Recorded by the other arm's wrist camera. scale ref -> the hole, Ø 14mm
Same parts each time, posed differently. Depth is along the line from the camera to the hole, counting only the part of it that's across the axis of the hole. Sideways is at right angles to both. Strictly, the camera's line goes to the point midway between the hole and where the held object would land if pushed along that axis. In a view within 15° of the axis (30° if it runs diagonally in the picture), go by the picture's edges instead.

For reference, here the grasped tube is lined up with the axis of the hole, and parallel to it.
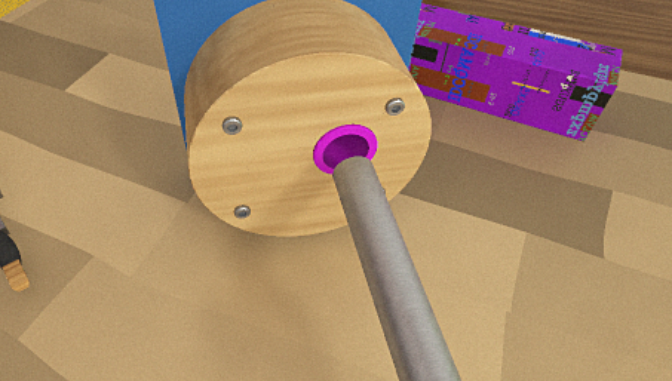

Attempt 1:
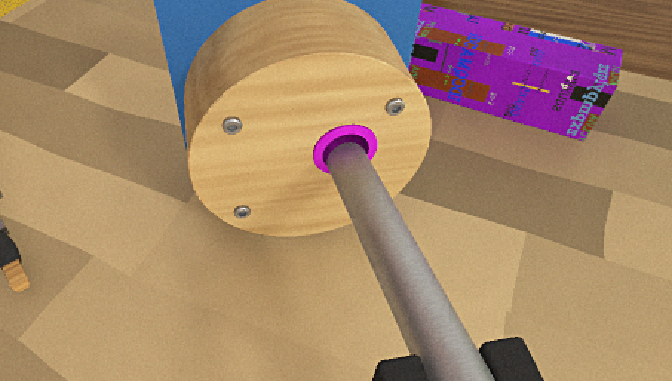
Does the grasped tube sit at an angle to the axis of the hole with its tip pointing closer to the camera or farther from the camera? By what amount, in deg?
8° farther

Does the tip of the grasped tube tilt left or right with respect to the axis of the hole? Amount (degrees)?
4° left

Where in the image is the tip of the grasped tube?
(346, 159)

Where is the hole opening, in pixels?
(345, 152)

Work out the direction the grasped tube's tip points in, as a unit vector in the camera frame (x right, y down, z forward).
[-0.19, -0.62, 0.76]

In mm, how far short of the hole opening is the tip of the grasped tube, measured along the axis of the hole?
1.1 mm

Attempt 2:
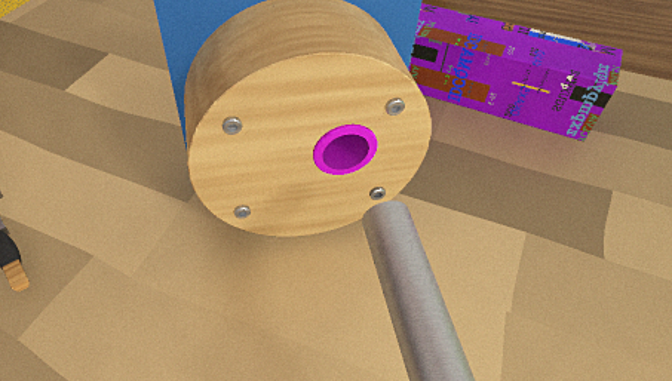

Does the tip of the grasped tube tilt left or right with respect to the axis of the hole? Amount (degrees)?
2° right

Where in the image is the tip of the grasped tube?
(385, 216)

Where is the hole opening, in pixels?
(345, 152)

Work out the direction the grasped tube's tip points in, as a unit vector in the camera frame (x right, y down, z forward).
[-0.14, -0.75, 0.65]

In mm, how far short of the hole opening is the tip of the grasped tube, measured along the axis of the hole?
29.3 mm

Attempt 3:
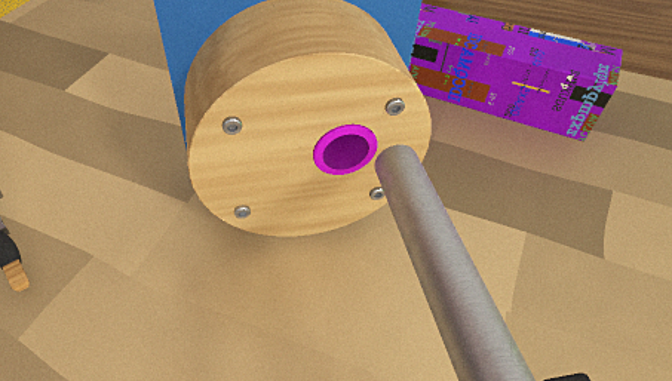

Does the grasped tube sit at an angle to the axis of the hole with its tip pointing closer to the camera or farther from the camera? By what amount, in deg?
9° farther

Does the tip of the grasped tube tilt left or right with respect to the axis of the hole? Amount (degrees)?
0°

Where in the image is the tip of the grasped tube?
(395, 162)

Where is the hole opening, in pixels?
(345, 152)

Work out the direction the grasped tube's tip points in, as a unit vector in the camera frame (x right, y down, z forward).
[-0.10, -0.65, 0.76]

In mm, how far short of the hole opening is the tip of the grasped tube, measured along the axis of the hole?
11.2 mm
